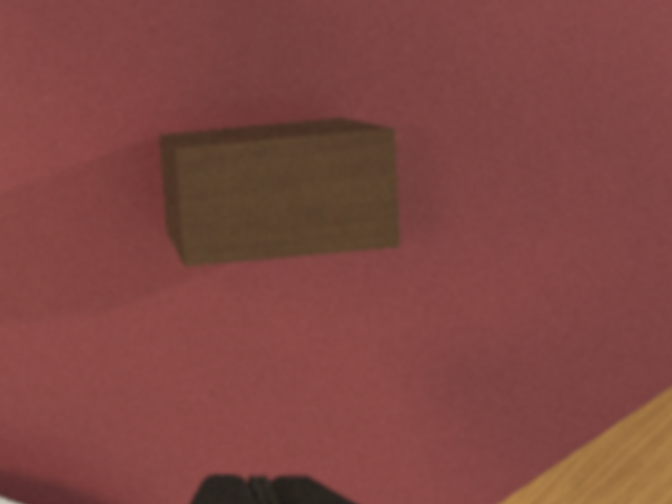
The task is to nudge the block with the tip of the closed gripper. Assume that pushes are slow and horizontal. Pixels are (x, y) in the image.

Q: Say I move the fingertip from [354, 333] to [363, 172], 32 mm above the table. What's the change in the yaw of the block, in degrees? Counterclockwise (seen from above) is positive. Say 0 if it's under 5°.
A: 38
